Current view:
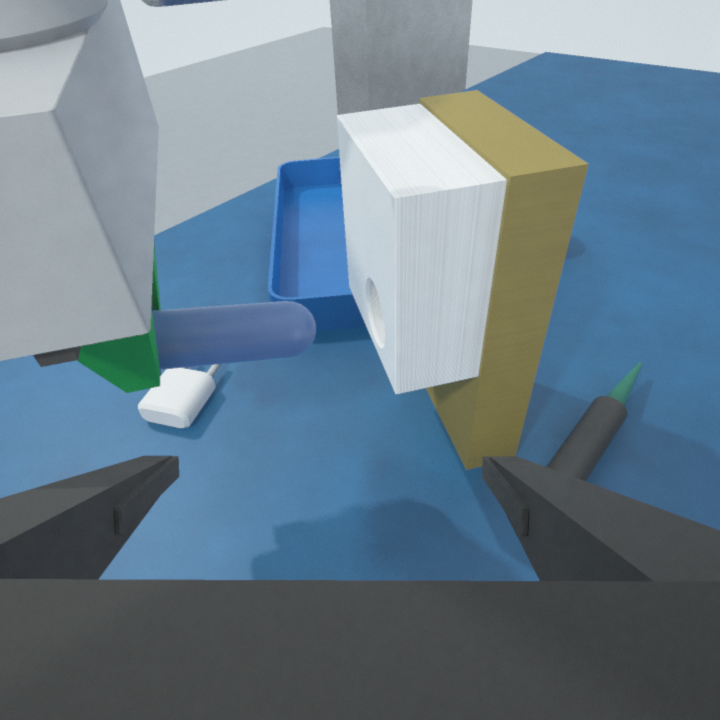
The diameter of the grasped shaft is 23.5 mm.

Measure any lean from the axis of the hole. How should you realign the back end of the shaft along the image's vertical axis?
Tilt it down
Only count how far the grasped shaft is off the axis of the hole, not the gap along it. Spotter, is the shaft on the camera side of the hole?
No
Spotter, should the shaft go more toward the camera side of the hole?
Yes
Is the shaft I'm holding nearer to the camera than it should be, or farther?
It's farther than it should be.
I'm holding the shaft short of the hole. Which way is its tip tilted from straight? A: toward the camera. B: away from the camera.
B
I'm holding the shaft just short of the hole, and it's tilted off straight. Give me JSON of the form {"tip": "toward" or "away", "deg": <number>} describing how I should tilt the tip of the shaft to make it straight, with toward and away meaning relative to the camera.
{"tip": "toward", "deg": 5}
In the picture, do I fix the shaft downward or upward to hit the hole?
Fix it upward in the picture.
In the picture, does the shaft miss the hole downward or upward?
It misses downward in the picture.
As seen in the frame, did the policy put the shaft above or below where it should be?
Below
